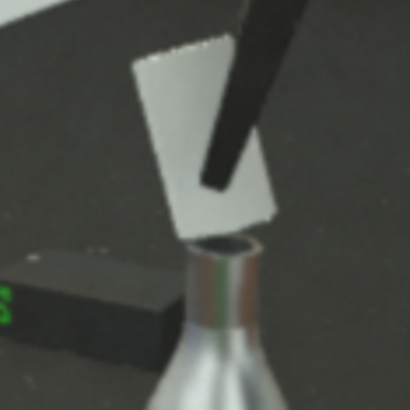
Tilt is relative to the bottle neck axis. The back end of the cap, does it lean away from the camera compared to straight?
Yes
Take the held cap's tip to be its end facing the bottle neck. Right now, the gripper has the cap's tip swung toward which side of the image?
Right
